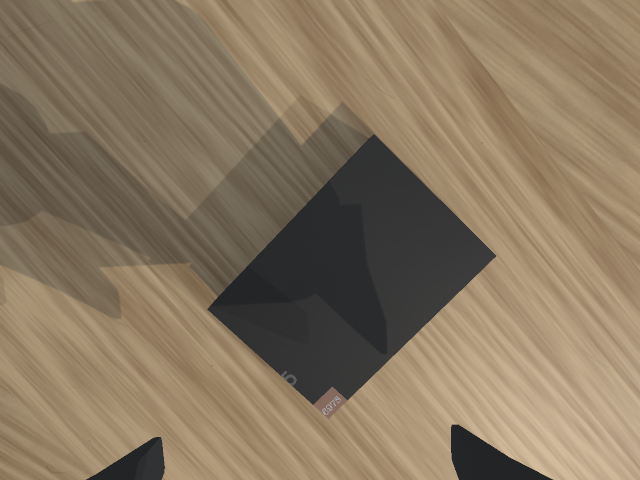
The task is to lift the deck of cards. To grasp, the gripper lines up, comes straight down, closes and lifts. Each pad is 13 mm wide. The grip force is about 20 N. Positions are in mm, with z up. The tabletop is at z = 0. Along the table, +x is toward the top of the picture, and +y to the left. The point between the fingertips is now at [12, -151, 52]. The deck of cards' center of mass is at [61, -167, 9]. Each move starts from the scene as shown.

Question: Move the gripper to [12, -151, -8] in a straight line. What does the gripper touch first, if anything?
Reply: The table

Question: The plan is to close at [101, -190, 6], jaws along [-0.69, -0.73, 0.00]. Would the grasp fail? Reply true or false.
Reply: false

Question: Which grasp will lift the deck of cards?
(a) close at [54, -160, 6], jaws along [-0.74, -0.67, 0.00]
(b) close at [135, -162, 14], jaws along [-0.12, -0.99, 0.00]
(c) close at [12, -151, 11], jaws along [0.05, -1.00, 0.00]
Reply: (a)

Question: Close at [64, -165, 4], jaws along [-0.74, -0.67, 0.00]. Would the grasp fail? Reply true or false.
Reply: false

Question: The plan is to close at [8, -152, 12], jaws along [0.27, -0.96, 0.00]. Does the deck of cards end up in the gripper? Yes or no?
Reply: No

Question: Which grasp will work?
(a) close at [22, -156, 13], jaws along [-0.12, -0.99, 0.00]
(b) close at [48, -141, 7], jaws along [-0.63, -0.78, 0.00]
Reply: (b)

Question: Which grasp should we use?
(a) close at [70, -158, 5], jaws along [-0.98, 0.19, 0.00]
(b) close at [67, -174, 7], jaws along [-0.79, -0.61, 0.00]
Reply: (b)

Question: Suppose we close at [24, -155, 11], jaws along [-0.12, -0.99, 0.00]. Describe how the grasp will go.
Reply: It slips out as the fingers close.

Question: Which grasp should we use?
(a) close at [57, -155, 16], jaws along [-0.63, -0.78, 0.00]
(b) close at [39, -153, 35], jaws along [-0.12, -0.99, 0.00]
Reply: (a)
